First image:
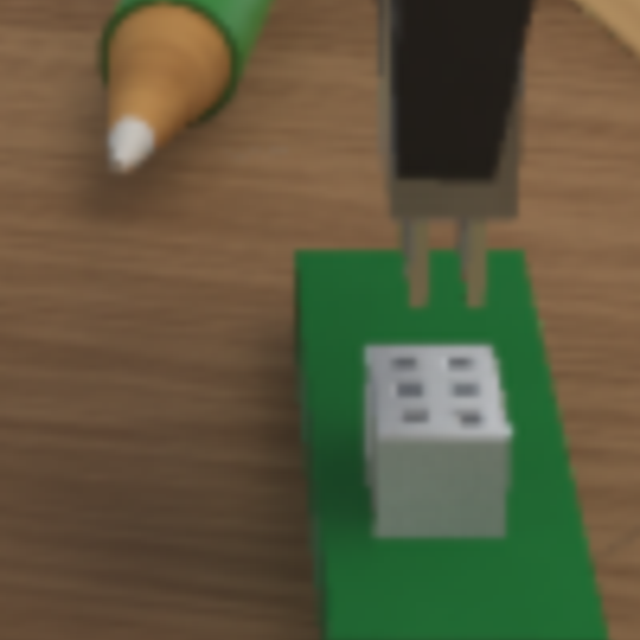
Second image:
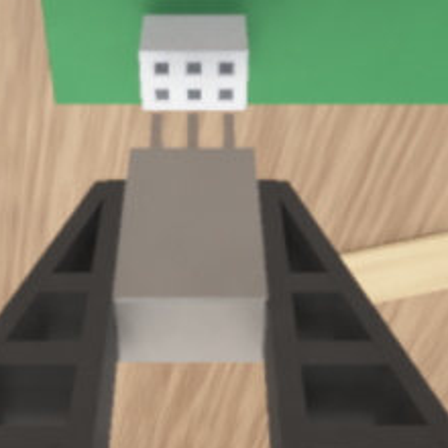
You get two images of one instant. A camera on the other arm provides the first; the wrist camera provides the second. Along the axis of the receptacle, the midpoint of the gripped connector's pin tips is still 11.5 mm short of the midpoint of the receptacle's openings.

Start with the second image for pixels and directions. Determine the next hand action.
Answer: It's lined up and straight, so guide it straight in.
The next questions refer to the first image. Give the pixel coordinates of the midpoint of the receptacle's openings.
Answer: (437, 388)
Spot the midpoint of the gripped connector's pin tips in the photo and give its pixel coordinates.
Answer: (441, 277)
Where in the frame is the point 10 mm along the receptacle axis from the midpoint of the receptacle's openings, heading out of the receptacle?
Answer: (440, 292)
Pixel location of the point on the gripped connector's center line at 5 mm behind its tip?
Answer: (443, 228)
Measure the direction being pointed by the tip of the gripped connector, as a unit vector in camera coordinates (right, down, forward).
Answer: [0.01, 0.91, 0.41]
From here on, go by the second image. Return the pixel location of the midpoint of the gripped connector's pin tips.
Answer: (193, 130)
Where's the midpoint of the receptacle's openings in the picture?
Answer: (193, 82)
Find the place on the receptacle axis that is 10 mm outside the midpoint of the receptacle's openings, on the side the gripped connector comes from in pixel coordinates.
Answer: (193, 123)
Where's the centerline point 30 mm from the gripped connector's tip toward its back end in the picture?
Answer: (190, 306)
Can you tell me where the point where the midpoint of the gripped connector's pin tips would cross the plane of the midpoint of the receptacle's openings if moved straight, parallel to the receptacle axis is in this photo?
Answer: (193, 82)
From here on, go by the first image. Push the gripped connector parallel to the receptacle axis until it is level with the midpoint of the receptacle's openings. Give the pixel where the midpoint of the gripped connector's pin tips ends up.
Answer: (437, 388)
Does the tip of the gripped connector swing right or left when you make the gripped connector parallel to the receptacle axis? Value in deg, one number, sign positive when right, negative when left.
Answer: 0
